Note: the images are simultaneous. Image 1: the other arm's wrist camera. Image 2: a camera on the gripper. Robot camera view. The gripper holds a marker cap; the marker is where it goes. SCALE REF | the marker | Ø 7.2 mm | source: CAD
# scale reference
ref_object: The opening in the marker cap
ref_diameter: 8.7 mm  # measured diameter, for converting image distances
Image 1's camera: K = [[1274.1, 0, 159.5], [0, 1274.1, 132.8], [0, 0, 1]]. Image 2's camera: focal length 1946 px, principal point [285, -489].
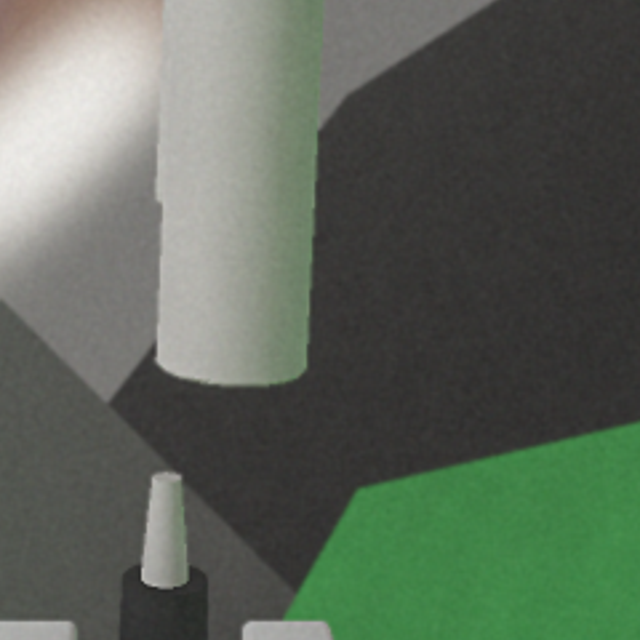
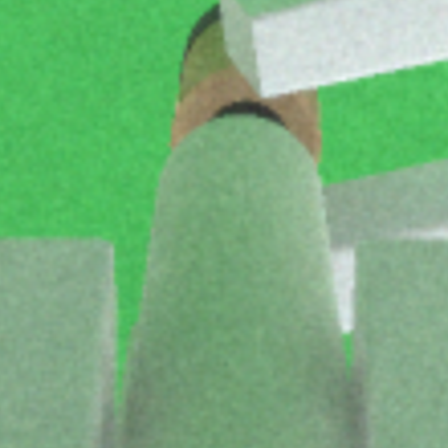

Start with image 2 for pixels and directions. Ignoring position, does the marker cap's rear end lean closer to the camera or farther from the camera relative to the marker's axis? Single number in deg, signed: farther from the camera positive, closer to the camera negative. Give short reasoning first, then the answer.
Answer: Leading end at [239, 198]
30 mm back along its center line: [239, 372]
If it were straight, that would be at [227, 384]
The difference has a component of 12.6 px closer to the camera
At about 19.68 px/mm, that's 12.6 / 19.68 = 0.6 mm
Its rear end leans asin(0.6 / 30) = 1° that way, so its leading end points farther from the camera
So: -1
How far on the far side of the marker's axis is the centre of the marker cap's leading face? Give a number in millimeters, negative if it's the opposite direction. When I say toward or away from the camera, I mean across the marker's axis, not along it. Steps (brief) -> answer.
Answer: Image 2: leading end at [239, 198], marker at [240, 224]
Image 1: leading end at [230, 366], marker at [166, 477]
Let g be the gap along the axis, d the offset away from image 2's camera, and s the offset to the right in image 2
s ≈ -0.2 mm
In image 2 it looks -1.6 mm out along the axis: 0.31 g + 0.95 d = -1.6
In image 1 it looks 8.1 mm out along the axis: 0.95 g + 0.06 d - 0.31 s = 8.1
Solving: g = 8.7 mm, d = -4.5 mm
So: -4.5
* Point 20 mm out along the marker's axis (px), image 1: [173, 212]
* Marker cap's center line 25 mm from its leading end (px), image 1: [245, 27]
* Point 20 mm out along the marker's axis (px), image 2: [234, 333]
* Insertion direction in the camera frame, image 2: [0.00, 0.03, 1.00]
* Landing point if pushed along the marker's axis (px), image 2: [242, 158]
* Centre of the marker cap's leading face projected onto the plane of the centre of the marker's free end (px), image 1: [227, 481]
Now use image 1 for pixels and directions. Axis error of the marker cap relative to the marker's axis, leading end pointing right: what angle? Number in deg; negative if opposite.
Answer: -1
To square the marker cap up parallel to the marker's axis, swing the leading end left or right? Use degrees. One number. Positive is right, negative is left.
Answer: +1
